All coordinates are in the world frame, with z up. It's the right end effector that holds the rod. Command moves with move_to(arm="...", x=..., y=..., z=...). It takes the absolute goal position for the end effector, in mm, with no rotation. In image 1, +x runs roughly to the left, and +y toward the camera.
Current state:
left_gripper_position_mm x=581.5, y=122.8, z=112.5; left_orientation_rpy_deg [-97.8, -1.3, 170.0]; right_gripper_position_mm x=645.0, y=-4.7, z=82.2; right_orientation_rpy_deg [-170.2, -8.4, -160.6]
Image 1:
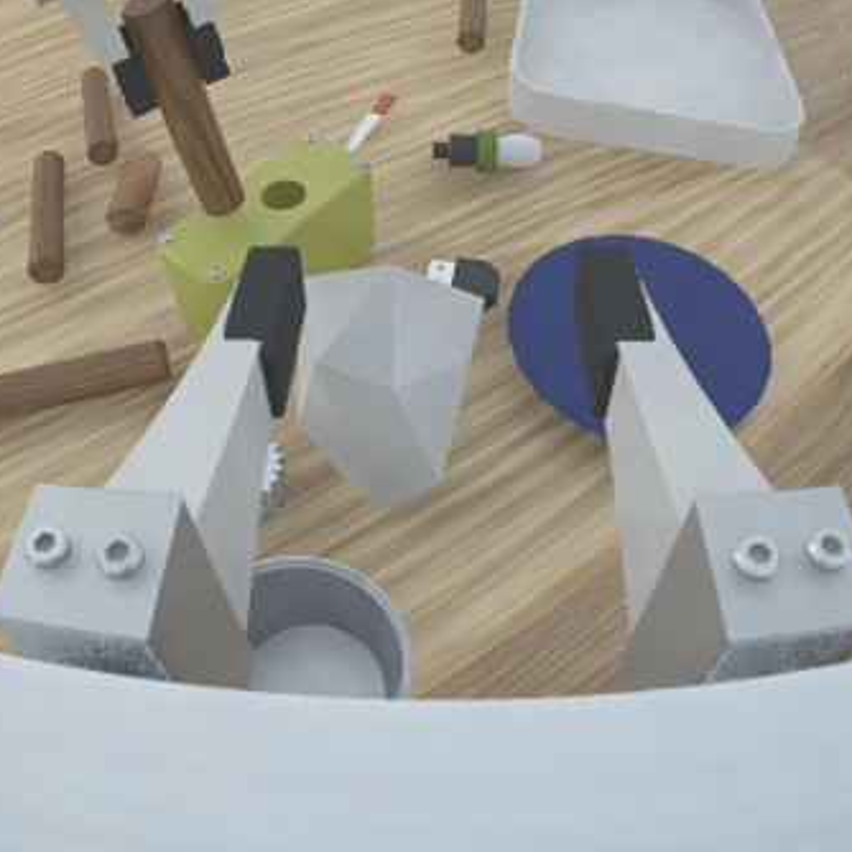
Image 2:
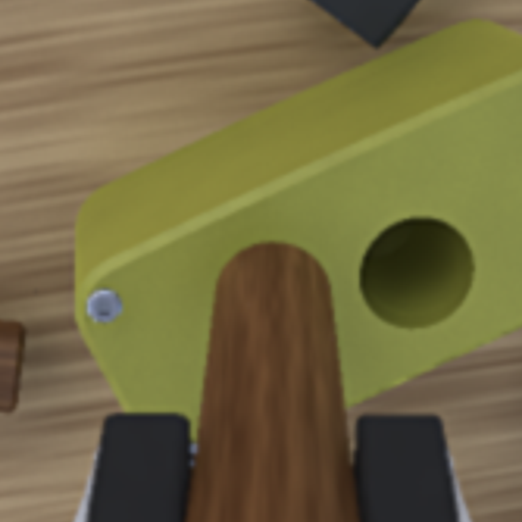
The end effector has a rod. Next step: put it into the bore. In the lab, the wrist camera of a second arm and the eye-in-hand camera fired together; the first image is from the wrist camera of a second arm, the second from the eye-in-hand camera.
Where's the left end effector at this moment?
x=581.5, y=122.8, z=112.5
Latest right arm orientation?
[-170.2, -8.4, -160.6]
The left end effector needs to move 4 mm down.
move_to(arm="left", x=581.5, y=122.8, z=108.5)
